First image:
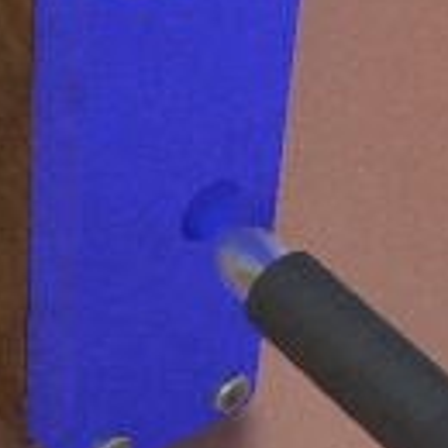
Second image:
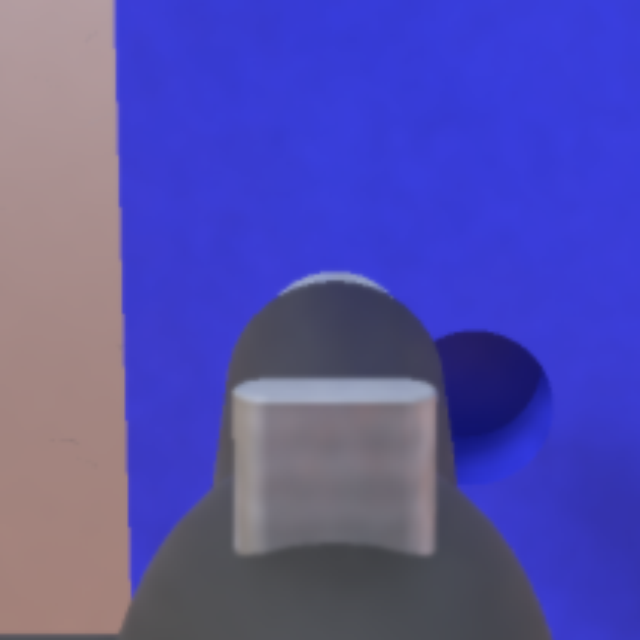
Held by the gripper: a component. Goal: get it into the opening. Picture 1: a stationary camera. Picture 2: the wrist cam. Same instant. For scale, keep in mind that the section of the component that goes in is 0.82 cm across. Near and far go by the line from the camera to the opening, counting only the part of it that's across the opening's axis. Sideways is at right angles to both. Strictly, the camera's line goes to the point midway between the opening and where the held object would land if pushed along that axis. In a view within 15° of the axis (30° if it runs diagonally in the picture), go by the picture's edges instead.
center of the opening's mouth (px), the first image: (210, 211)
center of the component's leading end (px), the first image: (230, 243)
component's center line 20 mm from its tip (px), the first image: (340, 343)
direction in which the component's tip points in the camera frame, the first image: [-0.59, -0.49, 0.64]
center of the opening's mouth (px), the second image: (472, 408)
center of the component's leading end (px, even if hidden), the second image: (335, 335)
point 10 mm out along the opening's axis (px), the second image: (481, 461)
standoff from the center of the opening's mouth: 13.3 mm
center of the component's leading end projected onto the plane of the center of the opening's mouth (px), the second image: (335, 273)
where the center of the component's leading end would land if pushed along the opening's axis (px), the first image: (163, 183)

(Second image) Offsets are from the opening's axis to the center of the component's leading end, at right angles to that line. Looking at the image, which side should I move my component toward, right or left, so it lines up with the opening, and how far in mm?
Right, 7.2 mm

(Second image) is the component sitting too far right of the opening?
no

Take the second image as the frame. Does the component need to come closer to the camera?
No.

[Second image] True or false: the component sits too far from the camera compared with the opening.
False
